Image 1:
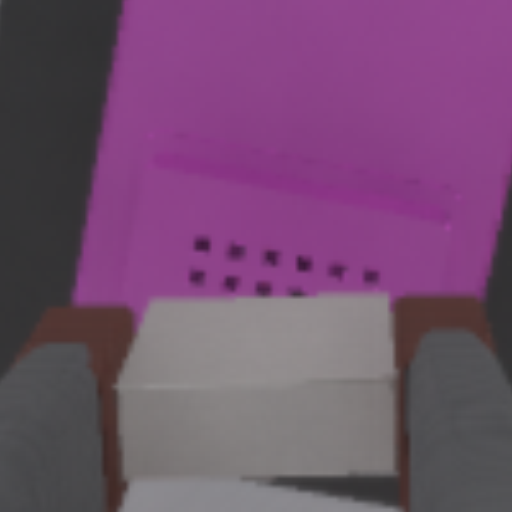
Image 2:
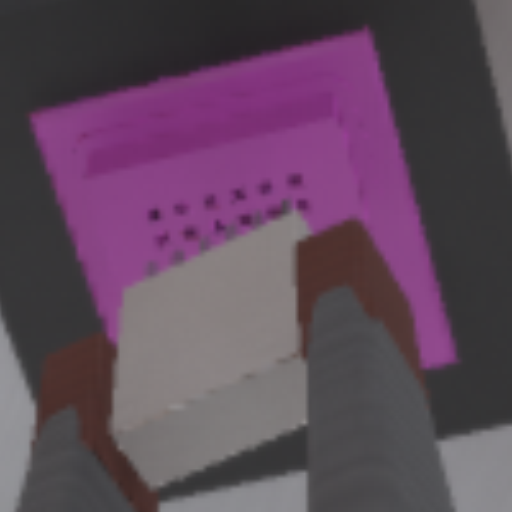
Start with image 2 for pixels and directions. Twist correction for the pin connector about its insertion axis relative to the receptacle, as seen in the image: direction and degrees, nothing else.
clockwise 13°
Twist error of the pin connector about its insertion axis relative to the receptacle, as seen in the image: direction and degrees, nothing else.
counterclockwise 13°
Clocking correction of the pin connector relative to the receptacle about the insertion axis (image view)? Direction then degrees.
CW 13 deg
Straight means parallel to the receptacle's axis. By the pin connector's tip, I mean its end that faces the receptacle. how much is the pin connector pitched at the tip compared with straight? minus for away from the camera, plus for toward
+2°
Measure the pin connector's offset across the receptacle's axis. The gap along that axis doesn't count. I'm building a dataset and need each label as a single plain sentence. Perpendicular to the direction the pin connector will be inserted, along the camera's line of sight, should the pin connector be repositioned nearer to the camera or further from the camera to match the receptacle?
It should be repositioned further from the camera.
